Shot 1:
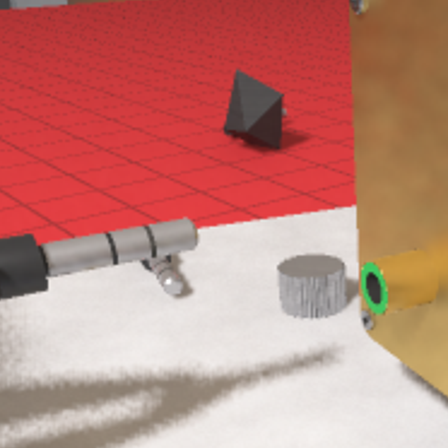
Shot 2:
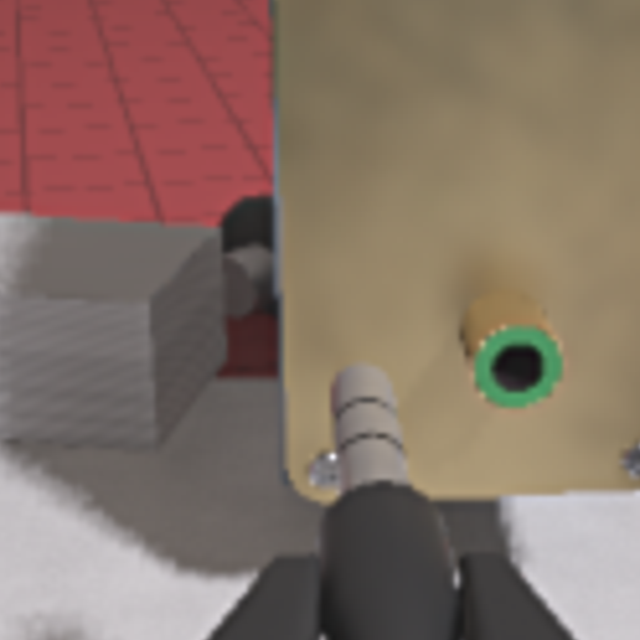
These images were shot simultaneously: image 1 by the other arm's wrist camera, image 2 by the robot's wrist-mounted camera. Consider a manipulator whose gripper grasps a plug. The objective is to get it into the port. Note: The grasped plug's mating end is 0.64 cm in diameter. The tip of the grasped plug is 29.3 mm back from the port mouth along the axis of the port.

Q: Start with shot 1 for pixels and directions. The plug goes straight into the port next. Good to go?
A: Not yet. Shift the plug 18.3 mm down in the image and 15.3 mm closer to the camera. Then slide it straight in.
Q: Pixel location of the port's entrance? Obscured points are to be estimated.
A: [374, 288]
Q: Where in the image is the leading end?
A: [194, 233]
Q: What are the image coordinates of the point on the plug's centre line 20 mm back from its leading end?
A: [94, 251]
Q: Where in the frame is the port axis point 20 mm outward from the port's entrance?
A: [285, 309]
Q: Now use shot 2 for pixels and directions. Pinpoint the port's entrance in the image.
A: [518, 367]
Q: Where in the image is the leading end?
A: [360, 389]
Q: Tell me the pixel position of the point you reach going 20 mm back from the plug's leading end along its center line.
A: [373, 481]
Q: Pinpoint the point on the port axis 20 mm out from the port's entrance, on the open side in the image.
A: [546, 439]
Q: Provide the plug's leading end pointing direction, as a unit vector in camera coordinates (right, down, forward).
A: [-0.09, -0.35, 0.93]
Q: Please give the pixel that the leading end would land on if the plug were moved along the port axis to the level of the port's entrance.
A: [346, 288]
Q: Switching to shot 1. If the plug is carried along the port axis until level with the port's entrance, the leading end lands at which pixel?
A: [324, 208]
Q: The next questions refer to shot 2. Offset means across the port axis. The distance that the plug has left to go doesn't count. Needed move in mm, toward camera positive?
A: -16.1 mm
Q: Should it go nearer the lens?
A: No
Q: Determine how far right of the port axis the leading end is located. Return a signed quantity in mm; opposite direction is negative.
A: -17.6
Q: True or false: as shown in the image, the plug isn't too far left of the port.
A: False
